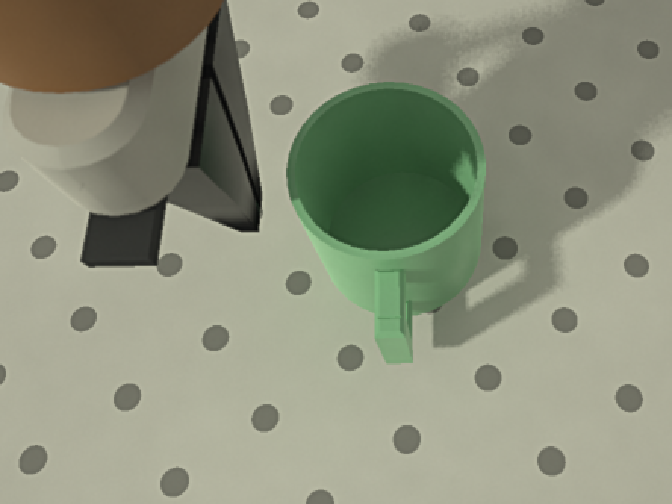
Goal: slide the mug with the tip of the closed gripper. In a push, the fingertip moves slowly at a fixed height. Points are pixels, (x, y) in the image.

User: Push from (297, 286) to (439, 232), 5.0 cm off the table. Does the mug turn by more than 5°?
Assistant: Yes
